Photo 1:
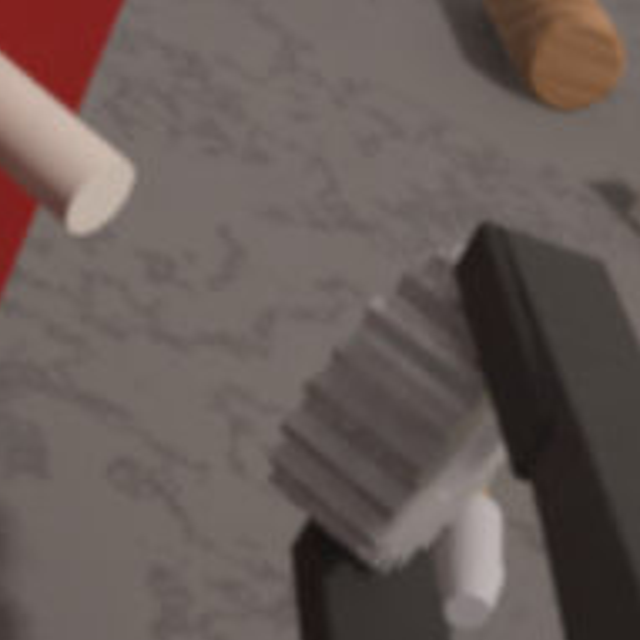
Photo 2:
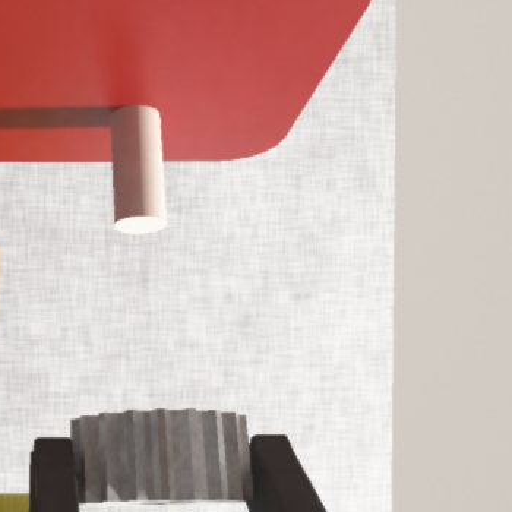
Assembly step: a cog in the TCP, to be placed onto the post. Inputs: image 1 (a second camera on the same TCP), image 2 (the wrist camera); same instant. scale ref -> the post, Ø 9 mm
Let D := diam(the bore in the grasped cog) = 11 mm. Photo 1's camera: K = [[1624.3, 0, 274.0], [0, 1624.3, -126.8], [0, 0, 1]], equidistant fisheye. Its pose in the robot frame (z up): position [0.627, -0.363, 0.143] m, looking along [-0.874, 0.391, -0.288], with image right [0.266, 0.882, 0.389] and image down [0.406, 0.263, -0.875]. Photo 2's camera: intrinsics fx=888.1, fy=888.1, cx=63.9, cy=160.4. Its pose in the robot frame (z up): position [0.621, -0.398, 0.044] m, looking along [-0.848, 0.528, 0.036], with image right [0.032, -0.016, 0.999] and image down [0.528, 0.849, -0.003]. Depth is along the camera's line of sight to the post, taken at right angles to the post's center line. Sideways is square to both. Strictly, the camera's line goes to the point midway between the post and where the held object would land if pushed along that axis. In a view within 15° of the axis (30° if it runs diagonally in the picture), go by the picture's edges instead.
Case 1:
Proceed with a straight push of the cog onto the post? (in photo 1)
No. Move the cog 3.8 mm down in the image and 2.8 mm toward the camera. Then slide it straight on.

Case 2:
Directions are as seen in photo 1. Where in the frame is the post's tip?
(100, 197)

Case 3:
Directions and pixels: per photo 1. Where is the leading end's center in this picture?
(373, 369)

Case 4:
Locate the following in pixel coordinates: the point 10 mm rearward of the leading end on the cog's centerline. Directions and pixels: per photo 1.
(455, 434)

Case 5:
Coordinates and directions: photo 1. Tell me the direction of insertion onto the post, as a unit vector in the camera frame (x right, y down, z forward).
[-0.73, -0.48, 0.49]

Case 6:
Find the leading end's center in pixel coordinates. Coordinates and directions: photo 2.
(157, 419)

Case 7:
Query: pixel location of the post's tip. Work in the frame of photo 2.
(140, 225)

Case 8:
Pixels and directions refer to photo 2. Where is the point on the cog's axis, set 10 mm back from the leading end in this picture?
(161, 484)

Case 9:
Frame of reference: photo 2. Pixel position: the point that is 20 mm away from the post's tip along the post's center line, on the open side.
(146, 341)

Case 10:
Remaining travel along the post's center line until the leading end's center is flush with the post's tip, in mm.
32.0 mm

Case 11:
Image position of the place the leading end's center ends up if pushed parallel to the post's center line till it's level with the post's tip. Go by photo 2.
(147, 233)

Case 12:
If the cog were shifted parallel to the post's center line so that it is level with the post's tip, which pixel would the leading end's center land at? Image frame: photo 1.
(135, 177)
